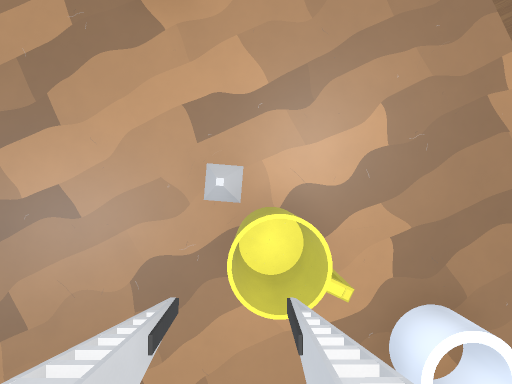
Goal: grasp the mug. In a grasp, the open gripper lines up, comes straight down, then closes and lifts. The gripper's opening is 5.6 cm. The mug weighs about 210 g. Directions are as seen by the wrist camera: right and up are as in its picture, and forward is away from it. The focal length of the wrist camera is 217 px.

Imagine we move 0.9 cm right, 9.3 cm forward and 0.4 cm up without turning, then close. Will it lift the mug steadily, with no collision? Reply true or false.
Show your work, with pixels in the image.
Open fingertips: (223, 249) and (282, 249)
Their height above the table: 4.4 cm
Way in: clear.
The fingers overlap it by 4.1 cm from their tips.
Width at the pads: 0.4 cm
Once gripped, the pads press on it head-on.
Weight: about 210 g
Center of mass: (279, 252), 4.4 cm horizontally from the middle of where it's gripped
The pads can hold that.
Answer: true

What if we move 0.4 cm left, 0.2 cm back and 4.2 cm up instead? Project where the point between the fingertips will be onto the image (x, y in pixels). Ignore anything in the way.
(225, 224)

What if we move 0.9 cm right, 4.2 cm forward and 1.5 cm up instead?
(251, 253)

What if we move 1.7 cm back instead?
(228, 325)

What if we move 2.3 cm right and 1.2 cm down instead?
(276, 328)
